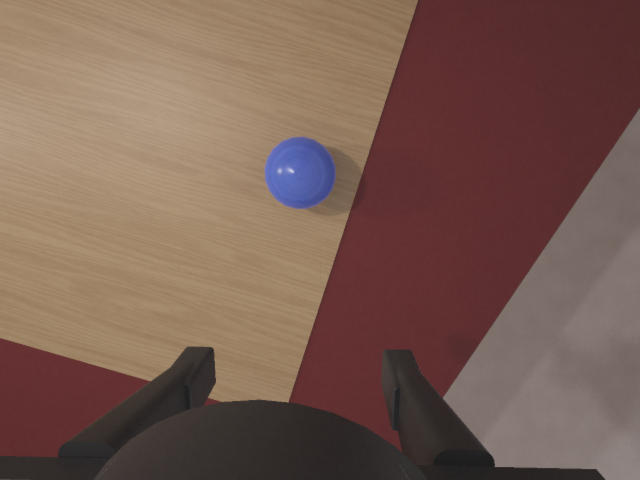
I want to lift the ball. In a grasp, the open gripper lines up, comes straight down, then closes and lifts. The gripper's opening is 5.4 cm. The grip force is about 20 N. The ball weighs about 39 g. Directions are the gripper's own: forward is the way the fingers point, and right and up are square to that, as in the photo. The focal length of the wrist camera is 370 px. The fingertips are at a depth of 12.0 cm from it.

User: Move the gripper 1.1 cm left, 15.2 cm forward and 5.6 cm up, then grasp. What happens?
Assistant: It's held firmly, and lifts cleanly.

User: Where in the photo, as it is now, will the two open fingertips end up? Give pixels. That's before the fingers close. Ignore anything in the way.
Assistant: [261, 178] and [338, 178]
